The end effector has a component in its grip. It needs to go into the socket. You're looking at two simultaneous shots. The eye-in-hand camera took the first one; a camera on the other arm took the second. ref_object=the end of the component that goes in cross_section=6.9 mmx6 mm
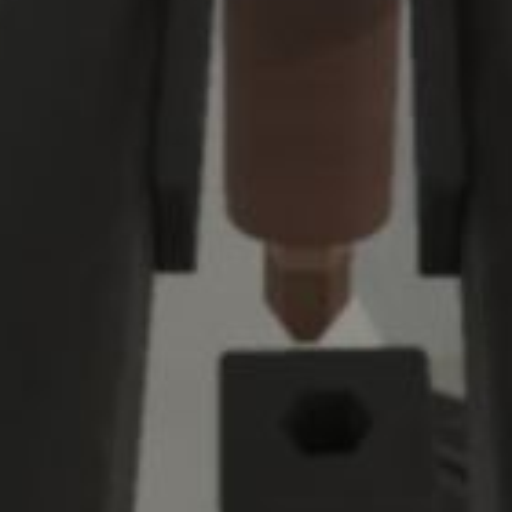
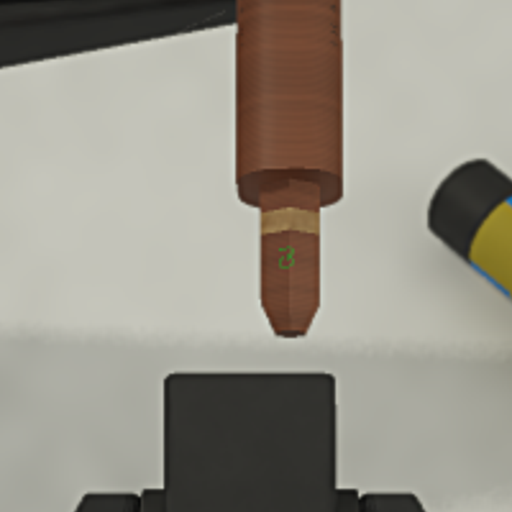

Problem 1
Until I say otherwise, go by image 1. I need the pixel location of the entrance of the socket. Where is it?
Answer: [326, 421]
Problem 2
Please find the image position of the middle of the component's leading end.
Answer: [306, 329]
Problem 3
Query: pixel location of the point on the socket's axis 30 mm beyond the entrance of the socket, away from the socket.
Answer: [334, 145]
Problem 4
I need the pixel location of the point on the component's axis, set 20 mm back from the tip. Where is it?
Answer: [309, 144]
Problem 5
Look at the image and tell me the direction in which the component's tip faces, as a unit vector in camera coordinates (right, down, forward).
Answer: [-0.03, 0.79, 0.61]
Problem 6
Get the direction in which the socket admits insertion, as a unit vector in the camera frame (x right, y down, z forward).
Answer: [-0.03, 0.79, 0.61]
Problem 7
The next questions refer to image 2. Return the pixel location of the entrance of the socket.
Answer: [249, 391]
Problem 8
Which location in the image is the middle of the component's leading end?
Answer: [290, 333]
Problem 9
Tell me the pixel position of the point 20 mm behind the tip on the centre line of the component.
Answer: [289, 142]
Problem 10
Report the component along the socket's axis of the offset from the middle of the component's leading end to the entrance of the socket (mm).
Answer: 6.2
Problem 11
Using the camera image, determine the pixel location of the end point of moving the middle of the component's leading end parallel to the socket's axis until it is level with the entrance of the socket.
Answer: [290, 394]
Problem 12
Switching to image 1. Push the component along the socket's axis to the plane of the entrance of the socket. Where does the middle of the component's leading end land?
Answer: [305, 382]
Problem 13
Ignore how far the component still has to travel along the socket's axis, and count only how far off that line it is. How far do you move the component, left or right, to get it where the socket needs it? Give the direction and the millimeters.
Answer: 1.8 mm right
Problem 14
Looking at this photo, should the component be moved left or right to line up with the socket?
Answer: It should be moved right.
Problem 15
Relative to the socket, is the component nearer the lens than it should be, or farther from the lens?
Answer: Farther
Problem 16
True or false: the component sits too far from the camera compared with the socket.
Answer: True
